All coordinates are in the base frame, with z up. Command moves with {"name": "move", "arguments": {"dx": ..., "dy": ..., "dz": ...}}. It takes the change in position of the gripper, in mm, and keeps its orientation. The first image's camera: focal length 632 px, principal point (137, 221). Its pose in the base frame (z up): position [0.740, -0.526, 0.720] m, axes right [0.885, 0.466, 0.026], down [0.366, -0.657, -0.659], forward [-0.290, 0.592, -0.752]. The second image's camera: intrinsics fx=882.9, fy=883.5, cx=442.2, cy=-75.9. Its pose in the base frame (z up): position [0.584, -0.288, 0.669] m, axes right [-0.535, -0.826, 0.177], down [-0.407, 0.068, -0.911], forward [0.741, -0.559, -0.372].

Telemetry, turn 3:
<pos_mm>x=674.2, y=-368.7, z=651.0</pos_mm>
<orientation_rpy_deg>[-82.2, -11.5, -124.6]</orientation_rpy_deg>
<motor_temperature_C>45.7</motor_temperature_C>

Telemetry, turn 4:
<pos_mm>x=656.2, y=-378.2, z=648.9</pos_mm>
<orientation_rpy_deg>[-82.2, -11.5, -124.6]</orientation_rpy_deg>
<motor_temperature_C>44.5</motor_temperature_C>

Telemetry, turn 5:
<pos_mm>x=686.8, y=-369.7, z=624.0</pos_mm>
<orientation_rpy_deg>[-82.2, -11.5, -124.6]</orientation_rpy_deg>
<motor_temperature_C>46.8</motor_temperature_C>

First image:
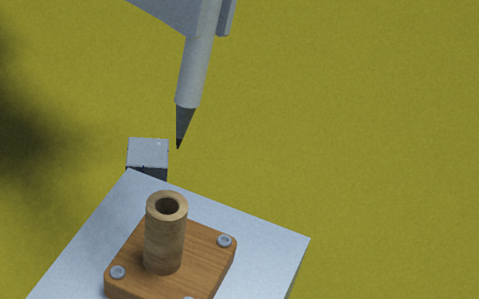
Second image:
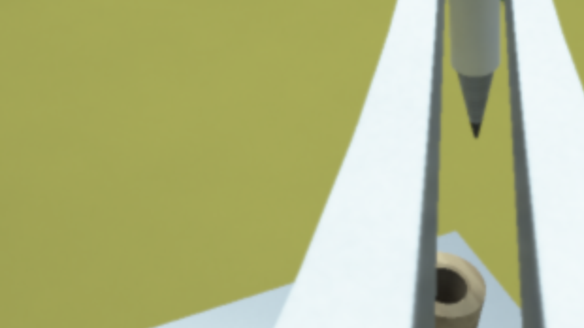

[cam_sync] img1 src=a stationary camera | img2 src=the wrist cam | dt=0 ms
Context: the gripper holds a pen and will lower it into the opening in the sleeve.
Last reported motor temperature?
46.8 C
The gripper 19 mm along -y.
{"name": "move", "arguments": {"dx": 0.0, "dy": -19.0, "dz": 0.0}}
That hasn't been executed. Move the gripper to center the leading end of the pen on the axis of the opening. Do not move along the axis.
{"name": "move", "arguments": {"dx": -2.6, "dy": 1.8, "dz": 0.0}}
